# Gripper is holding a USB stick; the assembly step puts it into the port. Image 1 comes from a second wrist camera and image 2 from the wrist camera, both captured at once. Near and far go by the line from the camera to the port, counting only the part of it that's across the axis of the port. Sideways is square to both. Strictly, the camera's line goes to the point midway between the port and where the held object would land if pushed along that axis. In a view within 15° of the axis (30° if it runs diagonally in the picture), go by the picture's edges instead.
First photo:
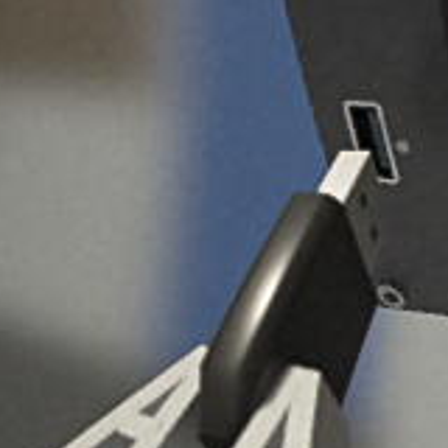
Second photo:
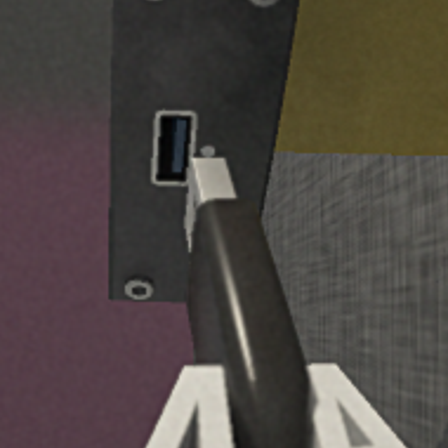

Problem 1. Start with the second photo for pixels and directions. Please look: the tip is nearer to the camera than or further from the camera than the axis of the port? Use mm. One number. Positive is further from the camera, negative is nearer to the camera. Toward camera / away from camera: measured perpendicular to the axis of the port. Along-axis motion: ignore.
+0.5
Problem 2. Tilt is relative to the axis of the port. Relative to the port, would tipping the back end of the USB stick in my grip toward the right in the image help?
No
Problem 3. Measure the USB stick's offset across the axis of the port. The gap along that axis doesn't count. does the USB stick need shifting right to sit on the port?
no
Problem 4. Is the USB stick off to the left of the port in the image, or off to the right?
It's off to the right.
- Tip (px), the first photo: [366, 188]
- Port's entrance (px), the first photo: [371, 143]
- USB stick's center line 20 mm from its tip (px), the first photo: [314, 299]
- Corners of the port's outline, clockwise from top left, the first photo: [347, 104], [376, 106], [395, 179], [366, 176]
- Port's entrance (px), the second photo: [173, 149]
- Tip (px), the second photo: [204, 191]
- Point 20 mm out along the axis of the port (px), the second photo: [177, 240]
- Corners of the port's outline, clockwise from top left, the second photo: [160, 113], [193, 115], [186, 182], [155, 181]
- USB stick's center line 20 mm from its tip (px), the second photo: [229, 300]
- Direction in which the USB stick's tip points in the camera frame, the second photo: [-0.10, -0.51, 0.85]
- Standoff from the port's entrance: 10.0 mm
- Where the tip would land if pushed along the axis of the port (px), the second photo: [199, 150]
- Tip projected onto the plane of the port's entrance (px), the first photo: [395, 144]
